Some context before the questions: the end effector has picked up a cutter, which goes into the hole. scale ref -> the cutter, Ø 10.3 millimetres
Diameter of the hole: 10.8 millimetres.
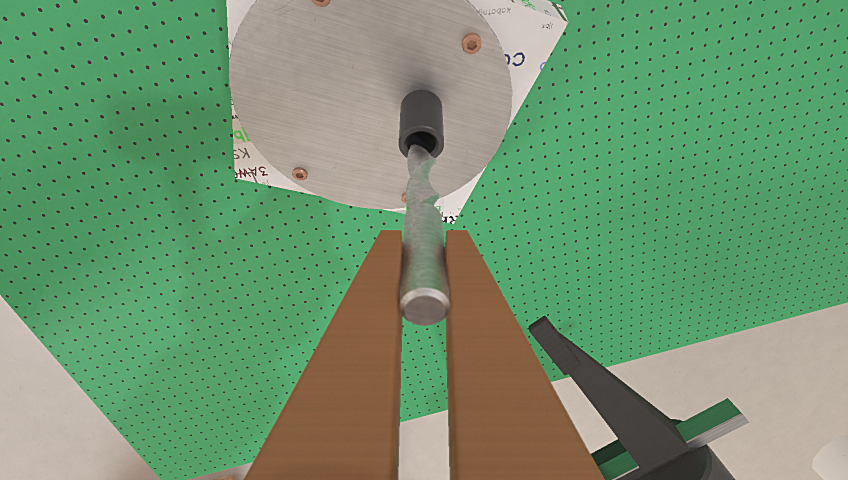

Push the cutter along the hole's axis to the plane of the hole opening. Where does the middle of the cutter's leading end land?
(421, 149)
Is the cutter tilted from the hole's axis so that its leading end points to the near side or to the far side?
Far side
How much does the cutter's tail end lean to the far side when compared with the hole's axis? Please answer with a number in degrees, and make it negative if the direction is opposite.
-18
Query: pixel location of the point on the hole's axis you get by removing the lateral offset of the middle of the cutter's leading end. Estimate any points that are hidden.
(421, 150)
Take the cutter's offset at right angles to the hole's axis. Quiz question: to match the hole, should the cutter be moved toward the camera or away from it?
Toward it
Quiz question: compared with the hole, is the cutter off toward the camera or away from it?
Away from it
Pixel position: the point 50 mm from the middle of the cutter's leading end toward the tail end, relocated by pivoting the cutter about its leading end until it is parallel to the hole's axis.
(421, 269)
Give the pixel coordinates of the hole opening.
(421, 145)
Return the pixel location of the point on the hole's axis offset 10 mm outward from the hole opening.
(421, 163)
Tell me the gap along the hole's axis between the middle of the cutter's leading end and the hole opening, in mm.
3 mm
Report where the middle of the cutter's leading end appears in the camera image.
(421, 154)
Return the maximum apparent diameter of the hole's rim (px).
30 px
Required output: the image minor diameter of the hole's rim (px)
24 px
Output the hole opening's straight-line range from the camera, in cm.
15.4 cm
